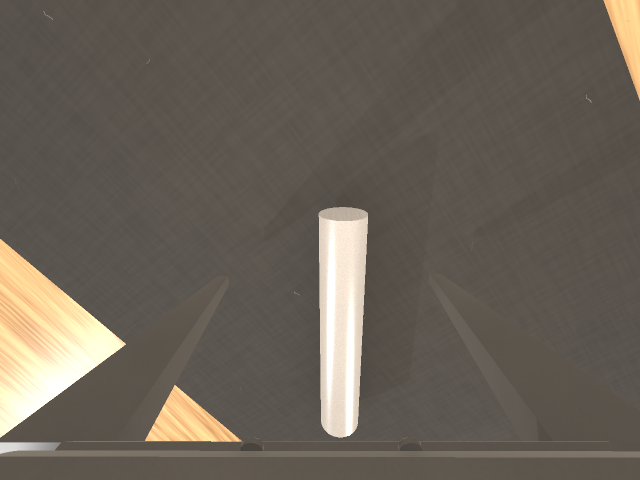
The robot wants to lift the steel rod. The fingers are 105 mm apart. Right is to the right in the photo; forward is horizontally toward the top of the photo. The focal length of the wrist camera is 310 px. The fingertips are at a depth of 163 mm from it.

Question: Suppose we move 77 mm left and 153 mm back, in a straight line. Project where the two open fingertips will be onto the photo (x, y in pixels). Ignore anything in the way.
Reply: (144, 469) and (291, 469)

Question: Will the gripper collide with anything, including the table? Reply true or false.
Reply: true
